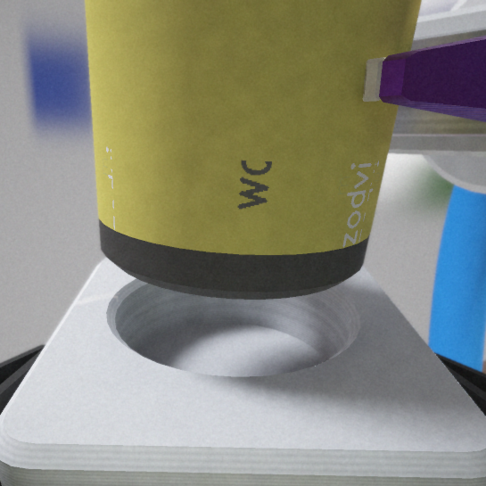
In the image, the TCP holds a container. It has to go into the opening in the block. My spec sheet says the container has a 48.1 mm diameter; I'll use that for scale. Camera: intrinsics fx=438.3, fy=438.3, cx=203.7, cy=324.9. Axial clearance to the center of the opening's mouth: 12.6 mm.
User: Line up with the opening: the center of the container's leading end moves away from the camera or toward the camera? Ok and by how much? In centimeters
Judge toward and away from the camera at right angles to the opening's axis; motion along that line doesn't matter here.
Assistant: 0.37 cm away
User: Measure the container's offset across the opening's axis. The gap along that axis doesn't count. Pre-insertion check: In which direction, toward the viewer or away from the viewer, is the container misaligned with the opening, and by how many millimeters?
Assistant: Toward the viewer, 3.7 mm
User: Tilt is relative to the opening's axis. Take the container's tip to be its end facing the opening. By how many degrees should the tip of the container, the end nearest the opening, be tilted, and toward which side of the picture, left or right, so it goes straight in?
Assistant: 2° to the right
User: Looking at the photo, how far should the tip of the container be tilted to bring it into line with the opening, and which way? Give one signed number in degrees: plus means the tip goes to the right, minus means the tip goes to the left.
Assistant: 2°
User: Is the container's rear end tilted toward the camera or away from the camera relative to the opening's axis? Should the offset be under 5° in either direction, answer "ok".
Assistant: ok
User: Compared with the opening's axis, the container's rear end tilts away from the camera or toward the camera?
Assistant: away
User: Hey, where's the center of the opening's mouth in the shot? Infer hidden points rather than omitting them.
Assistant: x=231, y=304
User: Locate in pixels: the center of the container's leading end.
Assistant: x=230, y=253
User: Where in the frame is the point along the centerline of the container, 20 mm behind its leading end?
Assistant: x=238, y=139
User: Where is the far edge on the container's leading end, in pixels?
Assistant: x=231, y=225
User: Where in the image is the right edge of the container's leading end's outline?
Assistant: x=346, y=261
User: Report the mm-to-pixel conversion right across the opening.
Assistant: 4.7
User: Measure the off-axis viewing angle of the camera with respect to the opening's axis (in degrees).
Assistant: 64
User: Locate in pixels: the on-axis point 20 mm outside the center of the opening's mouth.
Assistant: x=235, y=209
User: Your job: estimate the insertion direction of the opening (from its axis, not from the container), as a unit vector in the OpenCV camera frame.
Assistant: [0.00, 0.88, 0.48]
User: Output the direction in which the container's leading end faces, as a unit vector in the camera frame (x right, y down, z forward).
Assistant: [-0.05, 0.89, 0.45]
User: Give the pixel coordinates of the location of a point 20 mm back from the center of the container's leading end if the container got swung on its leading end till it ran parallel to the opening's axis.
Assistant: x=234, y=140
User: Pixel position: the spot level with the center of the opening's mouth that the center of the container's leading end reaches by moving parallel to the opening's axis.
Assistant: x=227, y=312
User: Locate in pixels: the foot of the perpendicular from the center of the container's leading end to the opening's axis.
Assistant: x=234, y=247
